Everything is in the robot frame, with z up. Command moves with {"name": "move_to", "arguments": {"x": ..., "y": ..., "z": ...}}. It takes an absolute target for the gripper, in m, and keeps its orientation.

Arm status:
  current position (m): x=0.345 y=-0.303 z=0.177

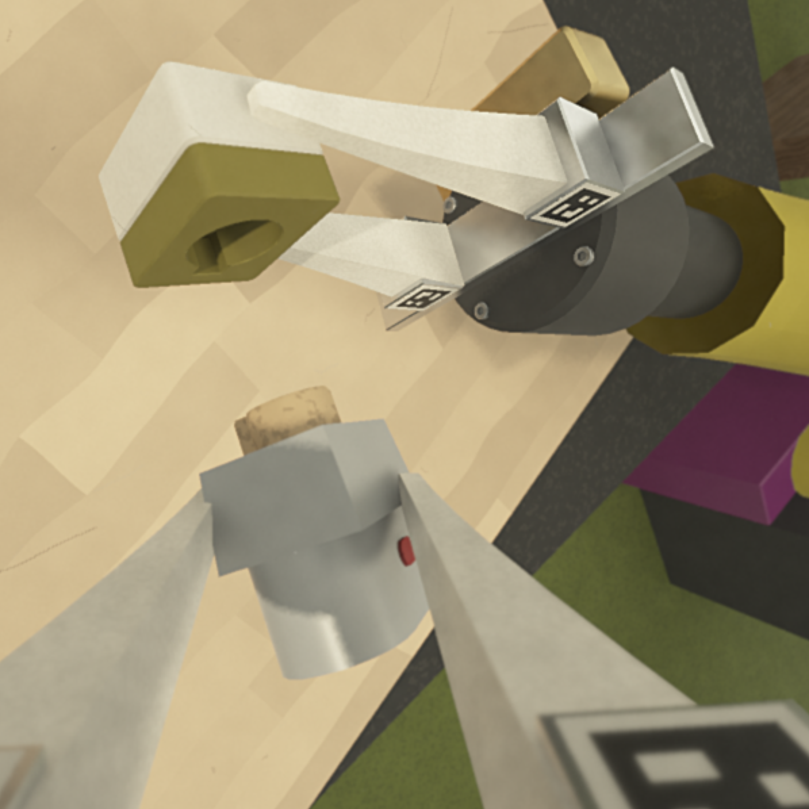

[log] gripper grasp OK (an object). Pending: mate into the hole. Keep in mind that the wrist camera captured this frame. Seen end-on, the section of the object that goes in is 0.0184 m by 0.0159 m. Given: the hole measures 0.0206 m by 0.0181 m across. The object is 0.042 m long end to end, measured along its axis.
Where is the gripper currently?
x=0.345 y=-0.303 z=0.177

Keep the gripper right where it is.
{"name": "move_to", "arguments": {"x": 0.345, "y": -0.303, "z": 0.177}}
